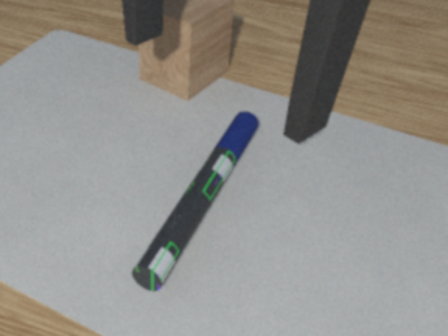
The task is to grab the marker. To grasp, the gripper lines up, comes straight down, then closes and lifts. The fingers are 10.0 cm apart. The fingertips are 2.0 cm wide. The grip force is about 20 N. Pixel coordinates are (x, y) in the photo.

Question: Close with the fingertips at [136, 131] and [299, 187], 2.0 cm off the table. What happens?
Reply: The fingers miss it, and close on air.
